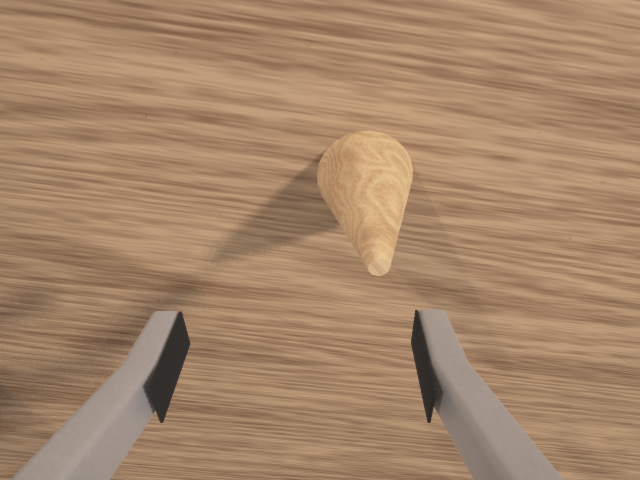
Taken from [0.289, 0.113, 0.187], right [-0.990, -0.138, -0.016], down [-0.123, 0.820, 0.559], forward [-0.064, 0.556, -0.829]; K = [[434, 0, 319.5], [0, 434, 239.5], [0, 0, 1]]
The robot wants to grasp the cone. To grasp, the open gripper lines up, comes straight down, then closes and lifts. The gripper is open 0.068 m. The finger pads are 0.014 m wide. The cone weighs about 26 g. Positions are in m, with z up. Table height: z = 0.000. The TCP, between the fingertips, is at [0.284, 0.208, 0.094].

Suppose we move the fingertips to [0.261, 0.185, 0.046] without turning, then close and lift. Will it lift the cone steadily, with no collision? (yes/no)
no

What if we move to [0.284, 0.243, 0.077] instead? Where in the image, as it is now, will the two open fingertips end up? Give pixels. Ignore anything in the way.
[201, 361] and [381, 361]

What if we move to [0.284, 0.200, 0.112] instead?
[165, 358] and [433, 357]

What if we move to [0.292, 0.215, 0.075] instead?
[177, 301] and [374, 299]

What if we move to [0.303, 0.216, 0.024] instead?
[186, 221] and [339, 219]
